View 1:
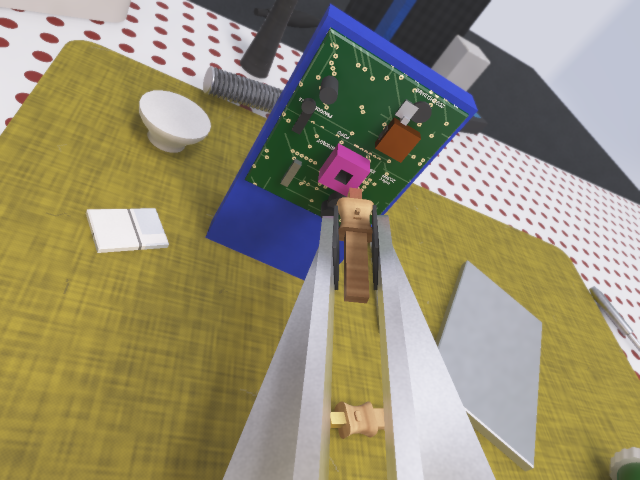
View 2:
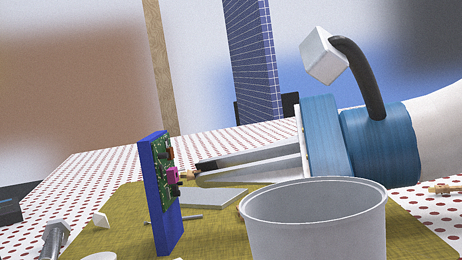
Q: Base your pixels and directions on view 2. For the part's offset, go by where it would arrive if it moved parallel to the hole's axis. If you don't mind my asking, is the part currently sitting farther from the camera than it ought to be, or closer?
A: farther
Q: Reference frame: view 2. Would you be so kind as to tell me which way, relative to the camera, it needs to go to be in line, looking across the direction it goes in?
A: Toward the camera
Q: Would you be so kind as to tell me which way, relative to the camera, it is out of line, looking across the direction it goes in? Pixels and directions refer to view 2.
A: Away from the camera
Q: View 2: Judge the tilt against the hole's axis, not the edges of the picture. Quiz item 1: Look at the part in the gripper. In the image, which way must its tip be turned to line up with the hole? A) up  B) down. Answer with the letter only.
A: B
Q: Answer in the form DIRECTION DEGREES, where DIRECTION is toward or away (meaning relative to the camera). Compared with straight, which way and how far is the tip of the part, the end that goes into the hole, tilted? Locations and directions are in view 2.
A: toward 9
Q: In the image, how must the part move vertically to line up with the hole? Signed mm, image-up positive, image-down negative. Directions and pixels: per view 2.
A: +1 mm
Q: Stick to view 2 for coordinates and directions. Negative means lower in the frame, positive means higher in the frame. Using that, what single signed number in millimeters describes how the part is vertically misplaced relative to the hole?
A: -1 mm
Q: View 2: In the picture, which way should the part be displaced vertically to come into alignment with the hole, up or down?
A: Up
